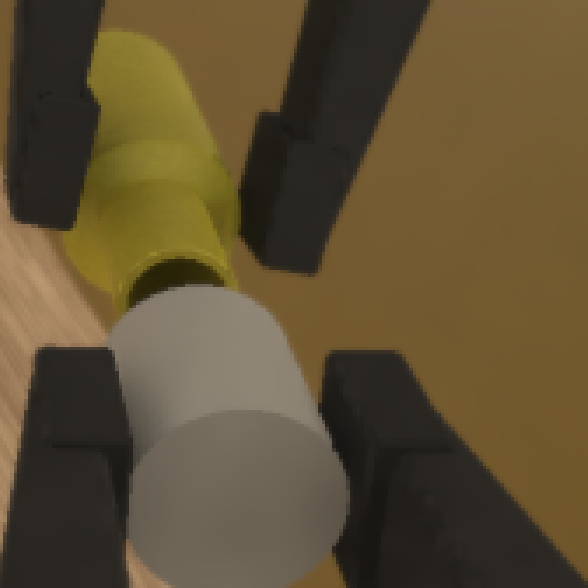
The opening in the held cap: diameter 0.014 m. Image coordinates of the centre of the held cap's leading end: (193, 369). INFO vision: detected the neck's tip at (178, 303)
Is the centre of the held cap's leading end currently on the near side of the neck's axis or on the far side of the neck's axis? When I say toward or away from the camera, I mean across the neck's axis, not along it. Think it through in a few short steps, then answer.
Leading end at (193, 369), neck at (178, 303)
Gap along the axis ≈ 10.2 mm
Pushed straight on, it lands at (177, 318)
Its miss has a component of 13.8 px to the far side
Scale that way ≈ 8.57 px/mm
Offset = 13.8 / 8.57 = 1.6 mm
=> Far side
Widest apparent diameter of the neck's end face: 125 px
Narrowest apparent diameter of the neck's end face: 109 px
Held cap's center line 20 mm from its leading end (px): (232, 495)
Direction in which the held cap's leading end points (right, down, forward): [-0.02, -0.35, 0.94]
